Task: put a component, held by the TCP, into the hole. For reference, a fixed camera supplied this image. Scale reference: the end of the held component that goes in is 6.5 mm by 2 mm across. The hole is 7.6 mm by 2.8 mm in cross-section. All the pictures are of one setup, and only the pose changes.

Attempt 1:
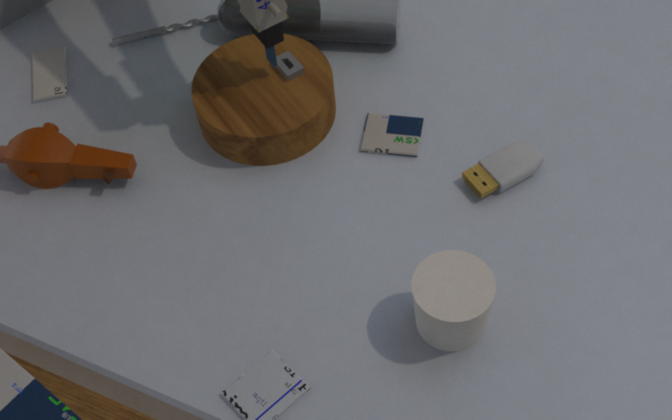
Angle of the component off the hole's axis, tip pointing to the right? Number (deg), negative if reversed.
0.0

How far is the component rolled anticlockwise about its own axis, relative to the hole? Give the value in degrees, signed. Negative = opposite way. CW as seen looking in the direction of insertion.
0.0

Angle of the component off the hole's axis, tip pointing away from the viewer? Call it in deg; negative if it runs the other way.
0.0
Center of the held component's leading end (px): (272, 62)
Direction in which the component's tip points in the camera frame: [0.07, 0.58, 0.81]
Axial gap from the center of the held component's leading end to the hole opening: 2 mm

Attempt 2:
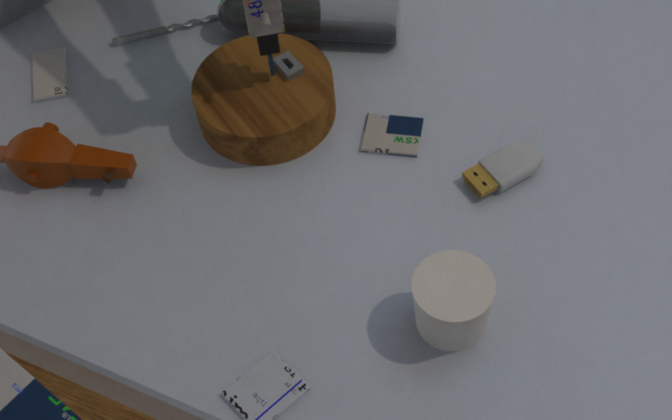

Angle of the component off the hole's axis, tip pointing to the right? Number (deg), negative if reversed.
-0.7

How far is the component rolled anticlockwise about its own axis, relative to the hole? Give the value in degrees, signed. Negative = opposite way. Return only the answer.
-22.2

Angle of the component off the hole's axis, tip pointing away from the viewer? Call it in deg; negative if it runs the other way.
-1.3
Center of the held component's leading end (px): (272, 71)
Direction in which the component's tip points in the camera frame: [0.06, 0.60, 0.80]
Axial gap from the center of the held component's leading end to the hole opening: 0 mm

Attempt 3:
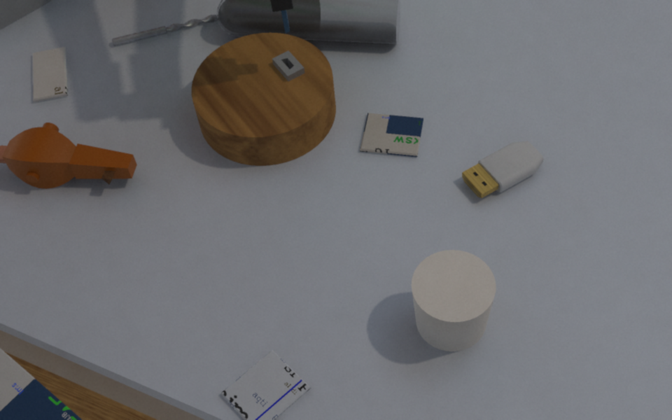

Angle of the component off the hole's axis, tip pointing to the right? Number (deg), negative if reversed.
1.9

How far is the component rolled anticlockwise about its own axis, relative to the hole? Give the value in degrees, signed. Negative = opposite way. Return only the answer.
-25.9

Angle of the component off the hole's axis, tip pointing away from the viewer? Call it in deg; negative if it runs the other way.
0.7
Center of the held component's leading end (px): (287, 27)
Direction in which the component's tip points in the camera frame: [0.10, 0.57, 0.82]
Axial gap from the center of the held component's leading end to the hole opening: 20 mm

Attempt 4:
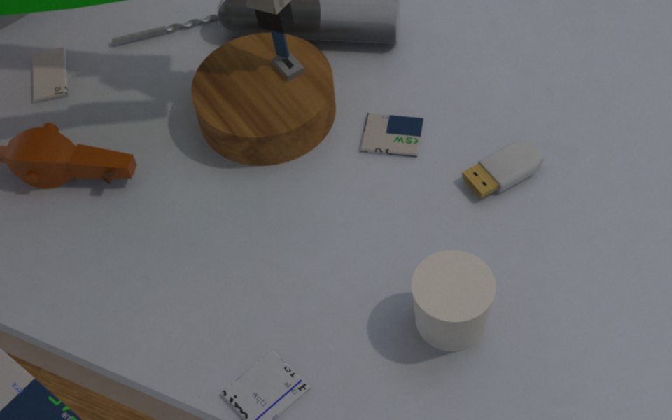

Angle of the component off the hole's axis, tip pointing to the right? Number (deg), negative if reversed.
3.3

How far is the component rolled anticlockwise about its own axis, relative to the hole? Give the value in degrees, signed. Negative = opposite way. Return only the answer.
25.8

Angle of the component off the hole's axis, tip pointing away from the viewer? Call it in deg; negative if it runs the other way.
-9.4
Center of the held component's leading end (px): (283, 55)
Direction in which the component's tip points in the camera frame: [0.15, 0.70, 0.70]
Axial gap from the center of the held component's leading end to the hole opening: 1 mm

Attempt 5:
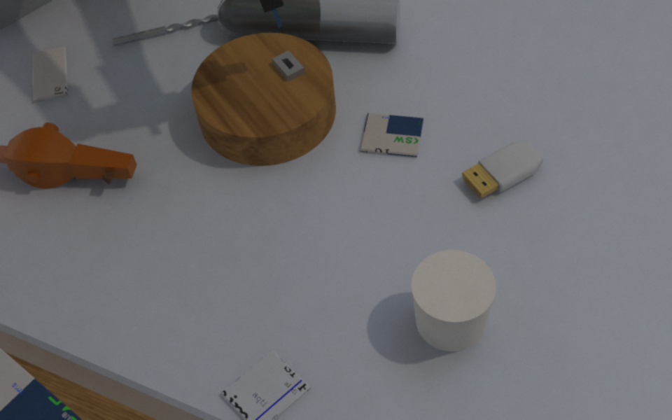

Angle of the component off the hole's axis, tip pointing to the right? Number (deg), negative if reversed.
7.4

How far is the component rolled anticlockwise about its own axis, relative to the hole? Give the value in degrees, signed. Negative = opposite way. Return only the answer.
-15.3

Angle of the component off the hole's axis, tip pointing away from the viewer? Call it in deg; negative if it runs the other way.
7.8
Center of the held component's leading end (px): (278, 22)
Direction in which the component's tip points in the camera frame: [0.17, 0.45, 0.88]
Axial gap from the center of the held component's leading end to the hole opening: 22 mm

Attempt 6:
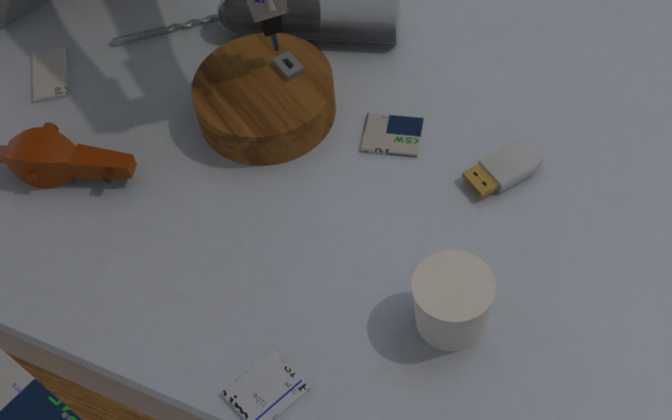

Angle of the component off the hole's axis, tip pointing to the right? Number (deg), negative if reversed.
1.6

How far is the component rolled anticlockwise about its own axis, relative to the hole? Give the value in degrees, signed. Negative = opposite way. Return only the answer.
-15.2

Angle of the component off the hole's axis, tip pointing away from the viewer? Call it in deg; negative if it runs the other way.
7.3
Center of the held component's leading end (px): (275, 46)
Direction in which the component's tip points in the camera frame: [0.08, 0.47, 0.88]
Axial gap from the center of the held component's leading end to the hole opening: 6 mm

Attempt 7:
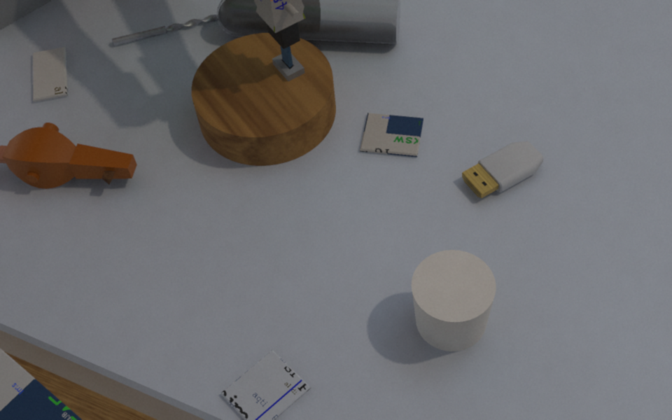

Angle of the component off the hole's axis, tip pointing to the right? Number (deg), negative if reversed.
0.0

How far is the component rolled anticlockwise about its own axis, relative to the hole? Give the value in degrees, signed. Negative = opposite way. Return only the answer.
0.0

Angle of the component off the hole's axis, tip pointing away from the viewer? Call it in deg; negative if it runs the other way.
0.0
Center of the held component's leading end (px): (288, 62)
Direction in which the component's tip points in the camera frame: [0.07, 0.58, 0.81]
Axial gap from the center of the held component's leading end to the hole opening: 0 mm

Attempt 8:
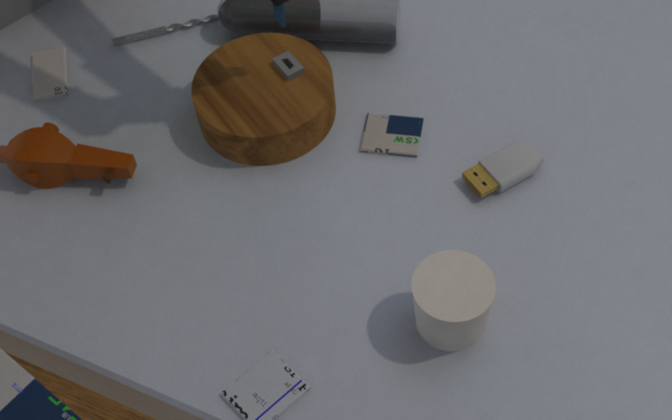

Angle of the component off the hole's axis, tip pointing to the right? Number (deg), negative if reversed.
-0.1

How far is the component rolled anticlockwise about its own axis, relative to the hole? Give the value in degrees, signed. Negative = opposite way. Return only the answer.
0.0

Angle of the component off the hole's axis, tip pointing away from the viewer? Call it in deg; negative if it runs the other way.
0.0
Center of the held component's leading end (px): (281, 23)
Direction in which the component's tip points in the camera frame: [0.07, 0.58, 0.81]
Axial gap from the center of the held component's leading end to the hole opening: 24 mm
